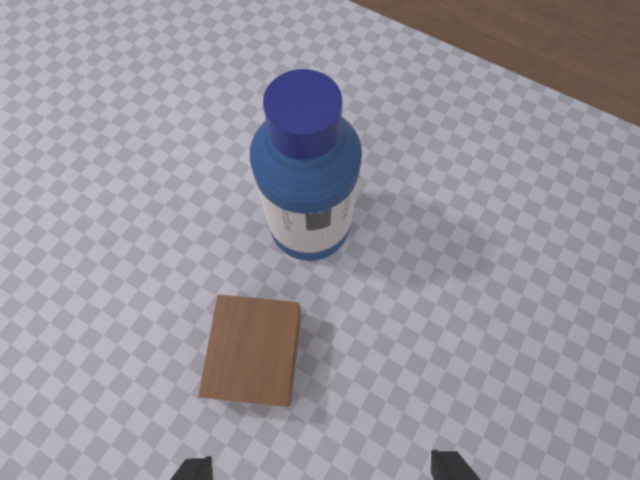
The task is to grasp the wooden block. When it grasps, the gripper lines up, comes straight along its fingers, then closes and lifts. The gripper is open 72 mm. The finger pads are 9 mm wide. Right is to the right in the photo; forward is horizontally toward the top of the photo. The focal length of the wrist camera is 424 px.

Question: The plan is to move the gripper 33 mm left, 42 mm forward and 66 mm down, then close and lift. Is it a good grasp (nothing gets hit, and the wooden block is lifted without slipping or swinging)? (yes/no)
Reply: yes

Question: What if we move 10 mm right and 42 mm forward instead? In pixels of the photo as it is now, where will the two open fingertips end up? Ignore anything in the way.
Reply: (249, 337) and (445, 331)

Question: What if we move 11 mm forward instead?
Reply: (215, 430) and (427, 424)

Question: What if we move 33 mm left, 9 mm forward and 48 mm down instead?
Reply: (166, 427) and (328, 422)
